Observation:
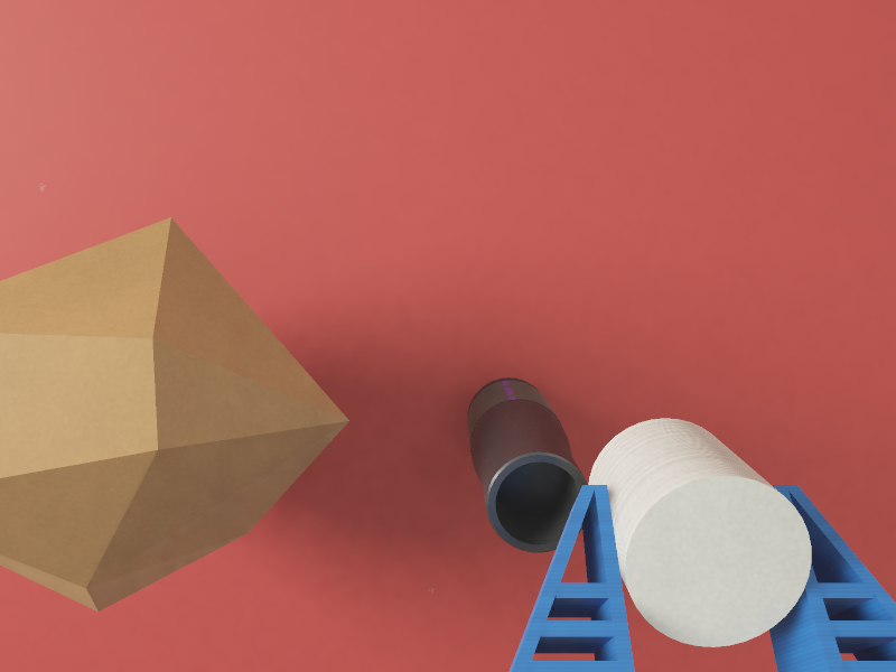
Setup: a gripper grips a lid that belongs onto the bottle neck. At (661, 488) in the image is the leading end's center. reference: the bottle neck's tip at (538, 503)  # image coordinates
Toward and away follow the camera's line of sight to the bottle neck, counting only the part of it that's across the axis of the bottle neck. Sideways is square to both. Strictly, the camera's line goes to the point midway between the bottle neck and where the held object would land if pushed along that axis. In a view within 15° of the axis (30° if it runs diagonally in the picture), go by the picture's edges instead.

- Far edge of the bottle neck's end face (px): (564, 546)
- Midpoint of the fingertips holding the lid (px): (679, 498)
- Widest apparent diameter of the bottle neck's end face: 105 px
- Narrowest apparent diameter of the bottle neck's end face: 100 px
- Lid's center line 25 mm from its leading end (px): (717, 561)
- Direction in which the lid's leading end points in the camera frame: [0.00, -0.19, 0.98]
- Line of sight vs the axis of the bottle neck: 22°
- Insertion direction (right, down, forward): [0.00, -0.13, 0.99]
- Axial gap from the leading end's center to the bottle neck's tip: 6.2 mm
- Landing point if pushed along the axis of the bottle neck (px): (650, 476)
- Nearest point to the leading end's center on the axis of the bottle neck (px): (543, 516)
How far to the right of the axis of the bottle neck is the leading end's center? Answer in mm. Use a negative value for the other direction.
+20.0
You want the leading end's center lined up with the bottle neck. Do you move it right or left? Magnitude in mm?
Left, 20.0 mm
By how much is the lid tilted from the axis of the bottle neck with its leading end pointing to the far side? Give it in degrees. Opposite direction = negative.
-3
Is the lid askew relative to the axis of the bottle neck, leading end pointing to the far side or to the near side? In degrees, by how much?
Near side, 3°
